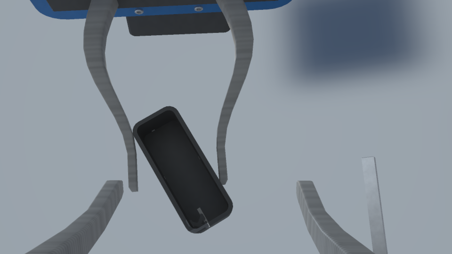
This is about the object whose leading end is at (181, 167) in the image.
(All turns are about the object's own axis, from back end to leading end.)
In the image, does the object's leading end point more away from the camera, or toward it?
Toward

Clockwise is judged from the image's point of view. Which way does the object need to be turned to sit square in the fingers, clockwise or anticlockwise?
Clockwise
